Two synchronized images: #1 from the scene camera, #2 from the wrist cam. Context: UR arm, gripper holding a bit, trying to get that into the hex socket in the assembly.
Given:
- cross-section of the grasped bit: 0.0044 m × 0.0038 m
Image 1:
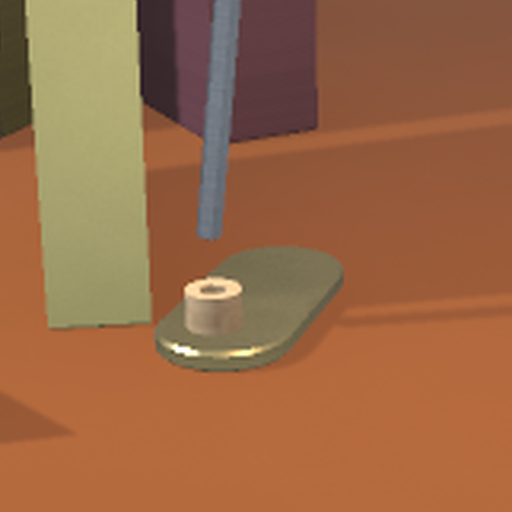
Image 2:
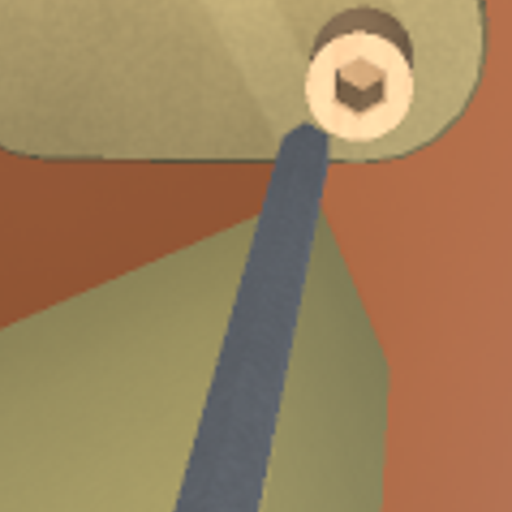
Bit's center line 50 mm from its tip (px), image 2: [236, 433]
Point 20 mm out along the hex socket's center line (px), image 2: [346, 193]

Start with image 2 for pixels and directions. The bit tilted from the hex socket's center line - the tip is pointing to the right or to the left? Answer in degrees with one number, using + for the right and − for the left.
1
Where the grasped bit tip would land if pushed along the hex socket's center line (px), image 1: [210, 278]
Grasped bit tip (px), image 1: [208, 236]

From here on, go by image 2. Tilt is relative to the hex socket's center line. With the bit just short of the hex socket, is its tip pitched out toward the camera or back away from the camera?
Back away from the camera

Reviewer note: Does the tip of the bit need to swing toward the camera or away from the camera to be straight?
The tip needs to swing 7° toward the camera.
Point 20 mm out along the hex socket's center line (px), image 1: [208, 171]
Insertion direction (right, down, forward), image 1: [0.04, 0.95, 0.31]

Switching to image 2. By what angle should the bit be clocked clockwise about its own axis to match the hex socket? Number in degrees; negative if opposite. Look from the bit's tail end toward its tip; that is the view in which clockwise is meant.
2

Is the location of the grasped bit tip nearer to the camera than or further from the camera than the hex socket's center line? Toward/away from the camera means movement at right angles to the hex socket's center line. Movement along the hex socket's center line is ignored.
Further

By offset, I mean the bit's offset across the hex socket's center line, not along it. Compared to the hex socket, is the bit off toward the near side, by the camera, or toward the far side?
Toward the far side, 3 mm.
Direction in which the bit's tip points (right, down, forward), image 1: [-0.07, 0.93, 0.35]
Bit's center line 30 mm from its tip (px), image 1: [222, 59]
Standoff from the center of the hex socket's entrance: 8 mm
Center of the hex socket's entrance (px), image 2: [359, 86]
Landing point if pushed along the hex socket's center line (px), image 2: [312, 110]
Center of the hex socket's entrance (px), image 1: [213, 288]
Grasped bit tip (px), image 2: [306, 148]
